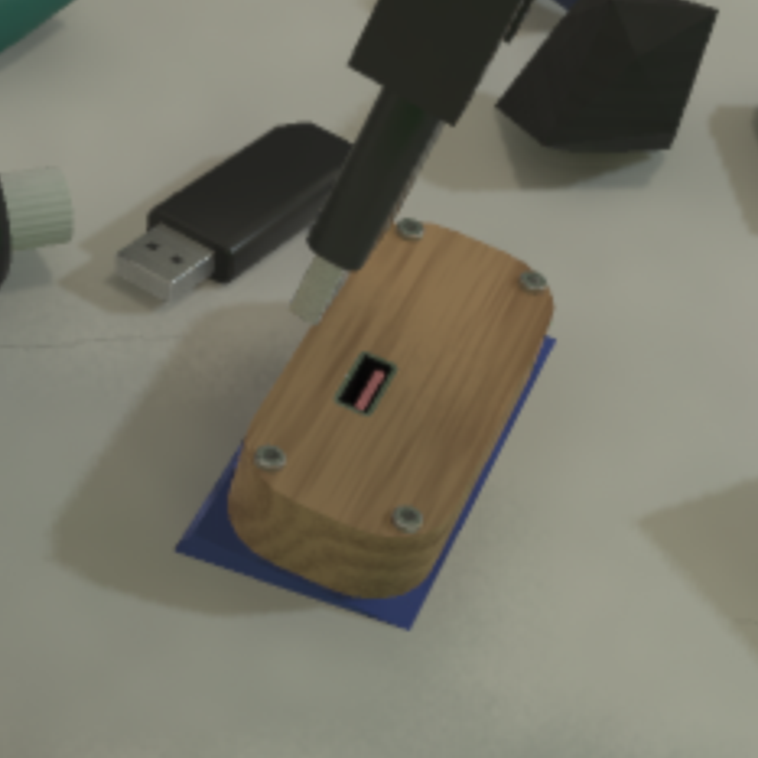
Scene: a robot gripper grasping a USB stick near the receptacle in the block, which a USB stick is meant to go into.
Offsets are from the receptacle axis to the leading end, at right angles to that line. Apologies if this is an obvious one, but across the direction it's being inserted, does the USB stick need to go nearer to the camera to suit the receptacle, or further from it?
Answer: further
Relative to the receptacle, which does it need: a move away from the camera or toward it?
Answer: away
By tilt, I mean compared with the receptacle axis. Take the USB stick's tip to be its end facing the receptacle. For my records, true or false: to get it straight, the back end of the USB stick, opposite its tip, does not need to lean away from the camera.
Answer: True
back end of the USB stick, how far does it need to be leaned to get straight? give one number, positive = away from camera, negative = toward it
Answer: -4°
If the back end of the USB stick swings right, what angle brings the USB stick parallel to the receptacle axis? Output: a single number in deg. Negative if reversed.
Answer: -9
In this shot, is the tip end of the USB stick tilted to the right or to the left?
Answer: It's tilted to the left.
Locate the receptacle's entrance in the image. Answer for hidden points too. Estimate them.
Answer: x=365, y=383
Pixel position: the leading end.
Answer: x=315, y=297
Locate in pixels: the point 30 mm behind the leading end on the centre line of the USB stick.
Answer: x=403, y=126
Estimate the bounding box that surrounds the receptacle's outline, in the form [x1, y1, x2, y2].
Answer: [337, 354, 394, 413]
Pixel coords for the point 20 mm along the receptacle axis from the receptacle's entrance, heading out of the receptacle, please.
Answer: x=398, y=286
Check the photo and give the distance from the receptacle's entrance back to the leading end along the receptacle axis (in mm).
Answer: 35.6 mm
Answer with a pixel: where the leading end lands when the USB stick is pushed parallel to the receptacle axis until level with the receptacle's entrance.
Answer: x=260, y=479
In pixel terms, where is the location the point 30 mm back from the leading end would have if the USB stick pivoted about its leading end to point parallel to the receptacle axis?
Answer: x=368, y=122
